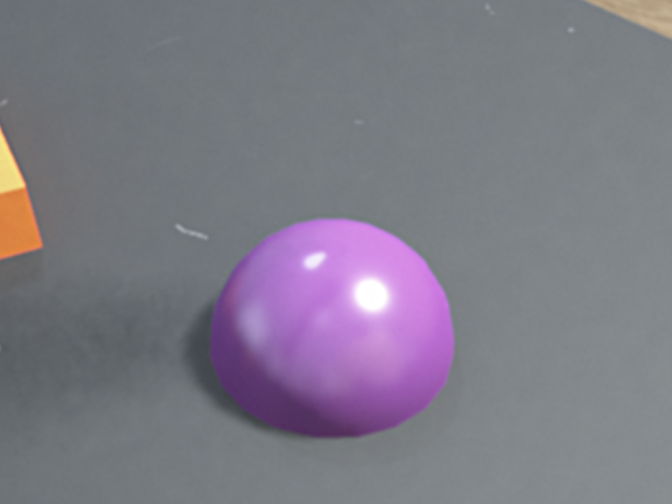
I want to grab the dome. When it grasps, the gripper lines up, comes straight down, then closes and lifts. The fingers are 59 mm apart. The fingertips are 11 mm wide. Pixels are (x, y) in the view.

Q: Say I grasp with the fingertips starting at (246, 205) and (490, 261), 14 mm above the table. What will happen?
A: It slips out as the fingers close.
